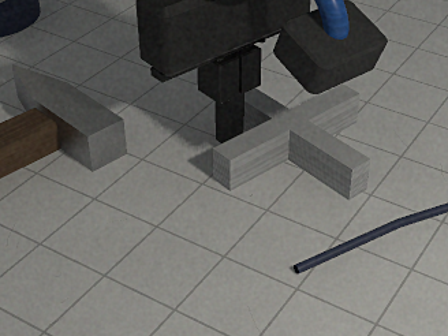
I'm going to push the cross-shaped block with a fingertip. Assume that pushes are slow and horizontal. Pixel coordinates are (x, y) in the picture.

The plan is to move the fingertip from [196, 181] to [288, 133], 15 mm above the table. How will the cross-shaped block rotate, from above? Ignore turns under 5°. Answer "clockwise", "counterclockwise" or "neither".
neither

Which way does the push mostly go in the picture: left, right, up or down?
right
